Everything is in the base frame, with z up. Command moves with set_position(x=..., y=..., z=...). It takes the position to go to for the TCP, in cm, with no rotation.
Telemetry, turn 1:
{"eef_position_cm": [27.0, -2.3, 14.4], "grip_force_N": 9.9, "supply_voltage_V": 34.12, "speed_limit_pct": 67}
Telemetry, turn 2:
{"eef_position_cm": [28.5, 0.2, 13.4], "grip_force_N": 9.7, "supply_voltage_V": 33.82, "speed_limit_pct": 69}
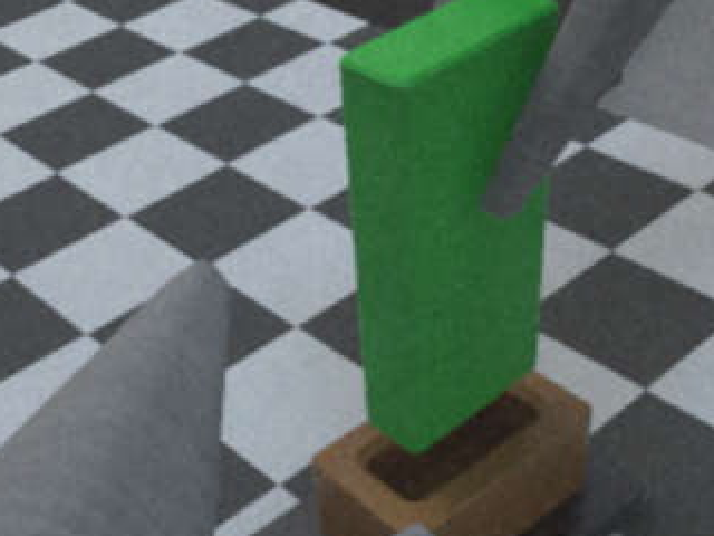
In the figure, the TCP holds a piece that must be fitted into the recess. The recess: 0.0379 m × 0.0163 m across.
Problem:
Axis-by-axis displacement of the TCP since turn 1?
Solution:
[1.5, 2.5, -1.0]
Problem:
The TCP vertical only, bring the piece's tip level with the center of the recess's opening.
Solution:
set_position(x=28.5, y=0.2, z=12.4)
